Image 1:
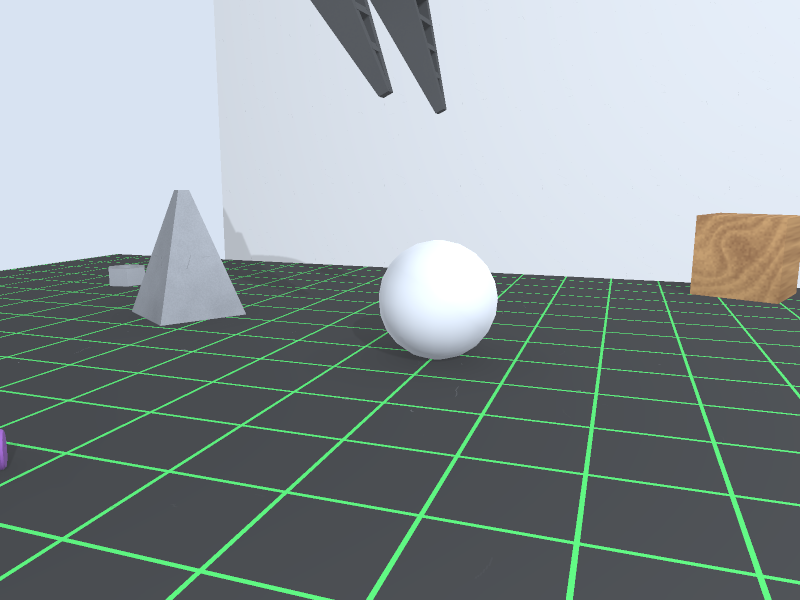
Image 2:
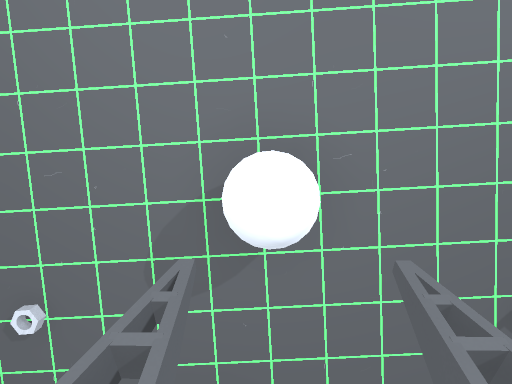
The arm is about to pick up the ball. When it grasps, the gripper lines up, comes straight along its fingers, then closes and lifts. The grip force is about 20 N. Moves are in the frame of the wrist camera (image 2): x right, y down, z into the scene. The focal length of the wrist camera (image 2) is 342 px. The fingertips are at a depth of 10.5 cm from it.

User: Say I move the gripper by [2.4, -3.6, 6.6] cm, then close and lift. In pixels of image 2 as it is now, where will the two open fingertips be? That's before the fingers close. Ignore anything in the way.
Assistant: [267, 164] and [389, 165]

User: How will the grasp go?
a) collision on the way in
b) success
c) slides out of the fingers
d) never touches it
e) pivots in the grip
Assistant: a

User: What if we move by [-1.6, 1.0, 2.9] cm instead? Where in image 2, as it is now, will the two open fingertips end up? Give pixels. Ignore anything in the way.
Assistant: [168, 273] and [323, 275]

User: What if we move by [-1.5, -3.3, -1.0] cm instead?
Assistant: [136, 152] and [354, 153]

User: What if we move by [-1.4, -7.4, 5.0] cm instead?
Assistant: [183, 78] and [317, 77]

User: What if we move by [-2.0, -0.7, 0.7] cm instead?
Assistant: [138, 238] and [324, 239]
